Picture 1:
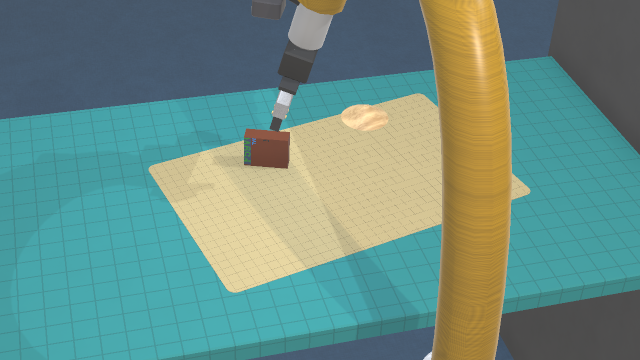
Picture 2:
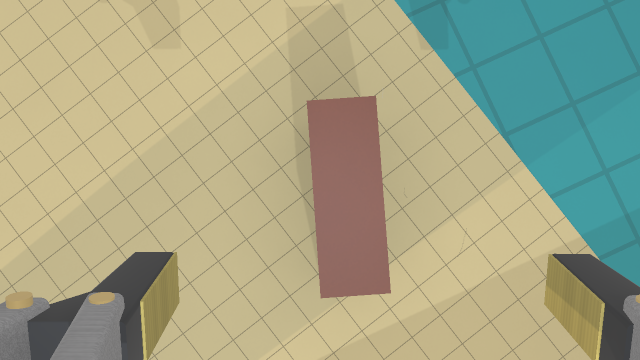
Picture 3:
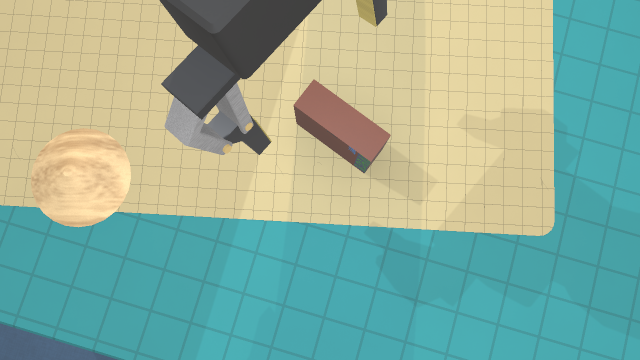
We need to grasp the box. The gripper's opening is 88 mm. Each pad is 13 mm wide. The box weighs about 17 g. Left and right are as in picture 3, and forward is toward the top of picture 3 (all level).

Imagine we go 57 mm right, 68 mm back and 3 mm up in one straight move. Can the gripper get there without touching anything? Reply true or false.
true
